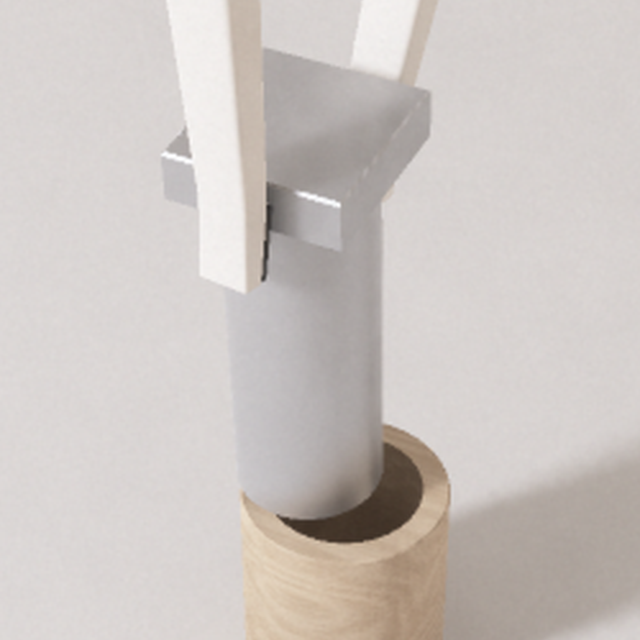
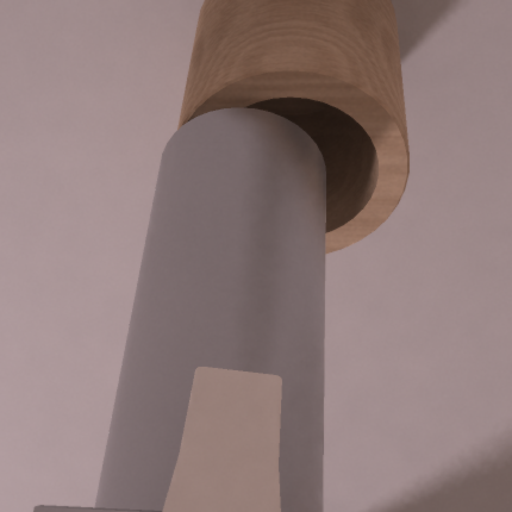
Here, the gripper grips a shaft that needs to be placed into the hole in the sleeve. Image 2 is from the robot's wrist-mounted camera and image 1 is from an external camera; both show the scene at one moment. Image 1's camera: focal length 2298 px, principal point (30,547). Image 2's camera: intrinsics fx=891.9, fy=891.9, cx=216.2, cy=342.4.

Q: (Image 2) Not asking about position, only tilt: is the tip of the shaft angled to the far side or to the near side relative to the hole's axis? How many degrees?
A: 2 degrees to the near side

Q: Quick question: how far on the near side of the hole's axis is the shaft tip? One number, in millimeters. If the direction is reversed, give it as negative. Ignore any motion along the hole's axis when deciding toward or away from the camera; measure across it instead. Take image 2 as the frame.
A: 0.0
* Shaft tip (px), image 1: (309,466)
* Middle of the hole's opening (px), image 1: (344,487)
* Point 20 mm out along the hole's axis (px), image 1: (344,414)
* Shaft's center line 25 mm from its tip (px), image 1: (305,376)
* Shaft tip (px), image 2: (242,177)
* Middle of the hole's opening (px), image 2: (289,173)
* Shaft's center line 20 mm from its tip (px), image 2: (234,257)
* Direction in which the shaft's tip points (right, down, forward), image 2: [0.08, -0.77, 0.63]
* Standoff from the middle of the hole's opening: 1.9 mm
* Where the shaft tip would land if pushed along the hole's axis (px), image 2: (243,170)
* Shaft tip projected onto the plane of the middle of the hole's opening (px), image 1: (309,472)
